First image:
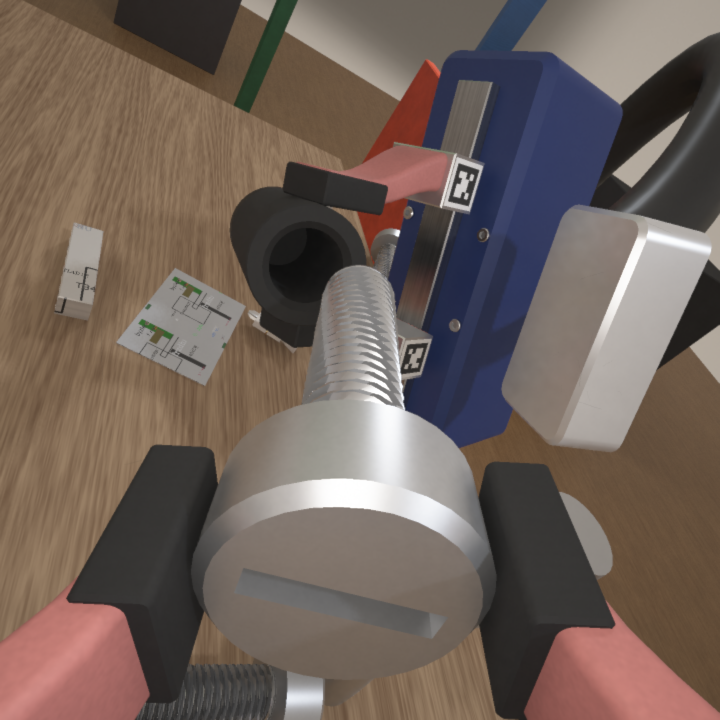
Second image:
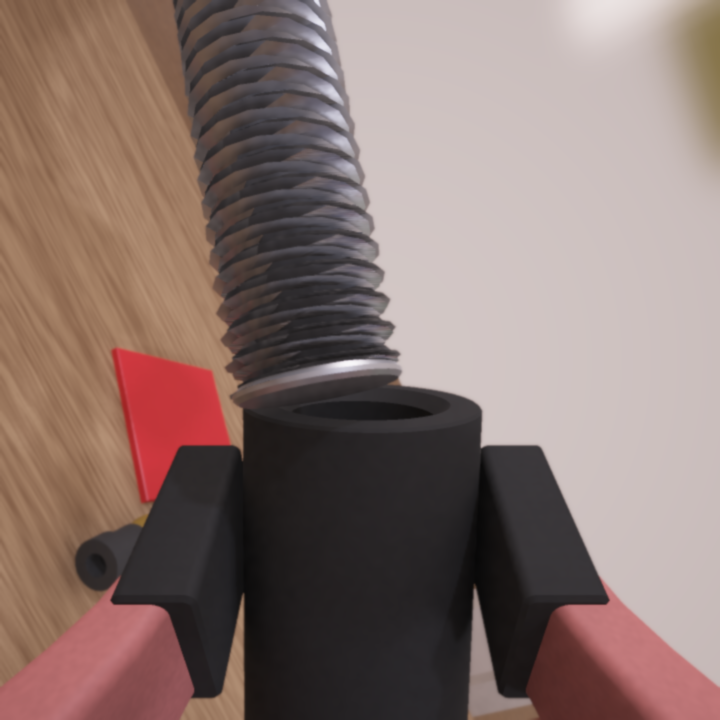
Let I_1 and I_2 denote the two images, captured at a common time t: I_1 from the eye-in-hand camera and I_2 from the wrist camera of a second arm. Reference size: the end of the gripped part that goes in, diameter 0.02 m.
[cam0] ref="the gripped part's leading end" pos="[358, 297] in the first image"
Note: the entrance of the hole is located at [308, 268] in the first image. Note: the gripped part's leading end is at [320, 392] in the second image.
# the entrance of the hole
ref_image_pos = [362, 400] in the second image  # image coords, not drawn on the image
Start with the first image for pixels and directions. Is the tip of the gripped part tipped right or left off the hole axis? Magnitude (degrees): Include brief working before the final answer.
Tip at [358, 297]
50 mm back along its center line: [353, 402]
If it were straight, that would be at [434, 366]
The difference has a component of 75.5 px left
At about 4.92 px/mm, that's 75.5 / 4.92 = 15.3 mm
Its back end leans asin(15.3 / 50) = 18° that way, so its tip points right
So: Right, 18°
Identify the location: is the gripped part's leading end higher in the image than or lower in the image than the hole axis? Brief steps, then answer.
Tip at [358, 297], hole at [308, 268]
Gap along the axis ≈ 3.6 mm
Pushed straight in, it lands at [354, 293]
Its miss has a component of 29.2 px down in the image
Scale that way ≈ 3.54 px/mm
Offset = 29.2 / 3.54 = 8.2 mm
So: Lower
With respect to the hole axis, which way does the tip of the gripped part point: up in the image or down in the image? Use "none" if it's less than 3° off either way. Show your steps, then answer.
Tip at [358, 297]
50 mm back along its center line: [353, 402]
If it were straight, that would be at [434, 366]
The difference has a component of 32.4 px down in the image
At about 4.69 px/mm, that's 32.4 / 4.69 = 6.9 mm
Its back end leans asin(6.9 / 50) = 8° that way, so its tip points up in the image
So: Up
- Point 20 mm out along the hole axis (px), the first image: [325, 286]
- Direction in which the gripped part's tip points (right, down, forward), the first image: [0.02, -0.51, 0.86]
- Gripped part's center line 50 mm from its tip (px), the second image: [252, 12]
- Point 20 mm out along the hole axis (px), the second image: [365, 258]
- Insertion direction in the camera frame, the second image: [-0.02, 0.99, 0.11]
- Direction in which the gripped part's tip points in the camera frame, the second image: [0.19, 0.97, -0.16]
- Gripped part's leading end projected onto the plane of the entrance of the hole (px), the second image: [319, 424]
